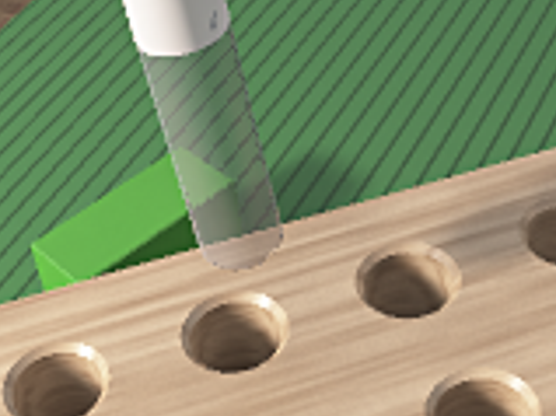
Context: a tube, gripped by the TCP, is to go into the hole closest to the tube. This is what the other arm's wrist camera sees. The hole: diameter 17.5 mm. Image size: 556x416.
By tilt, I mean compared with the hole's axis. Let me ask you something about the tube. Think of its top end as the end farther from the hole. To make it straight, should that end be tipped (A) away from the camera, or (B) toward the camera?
B
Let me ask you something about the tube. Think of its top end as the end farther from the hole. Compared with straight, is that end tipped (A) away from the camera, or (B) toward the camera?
A
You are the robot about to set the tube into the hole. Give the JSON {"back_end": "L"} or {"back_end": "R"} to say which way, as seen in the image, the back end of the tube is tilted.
{"back_end": "L"}
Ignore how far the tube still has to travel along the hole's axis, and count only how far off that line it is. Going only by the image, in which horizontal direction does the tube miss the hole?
Rightward
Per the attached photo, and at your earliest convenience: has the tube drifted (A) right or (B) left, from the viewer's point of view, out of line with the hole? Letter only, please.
A
